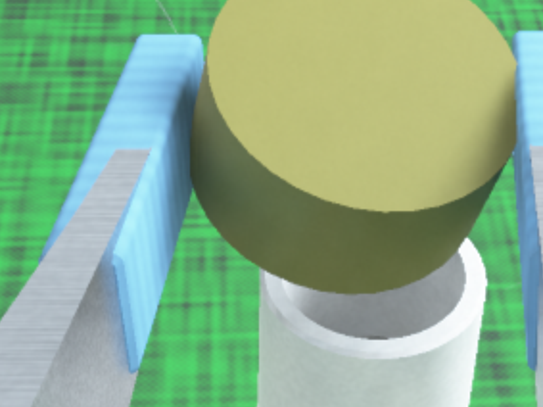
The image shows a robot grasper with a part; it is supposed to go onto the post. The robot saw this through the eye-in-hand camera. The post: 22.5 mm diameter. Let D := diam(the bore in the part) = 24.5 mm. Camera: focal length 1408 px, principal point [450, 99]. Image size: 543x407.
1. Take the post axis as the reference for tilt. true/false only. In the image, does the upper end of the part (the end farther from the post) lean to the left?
false
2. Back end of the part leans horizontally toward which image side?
Right
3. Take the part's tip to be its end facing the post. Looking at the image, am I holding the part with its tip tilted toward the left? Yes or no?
Yes
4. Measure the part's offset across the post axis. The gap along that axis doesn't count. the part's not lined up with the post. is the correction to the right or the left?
to the right
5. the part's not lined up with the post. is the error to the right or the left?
to the left
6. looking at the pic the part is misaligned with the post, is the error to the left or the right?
to the left
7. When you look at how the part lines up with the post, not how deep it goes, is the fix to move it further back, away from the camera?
Yes
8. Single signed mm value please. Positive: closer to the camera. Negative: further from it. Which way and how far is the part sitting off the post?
1.2
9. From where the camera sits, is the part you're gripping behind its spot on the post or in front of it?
In front
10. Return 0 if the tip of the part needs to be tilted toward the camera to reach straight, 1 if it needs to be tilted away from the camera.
0
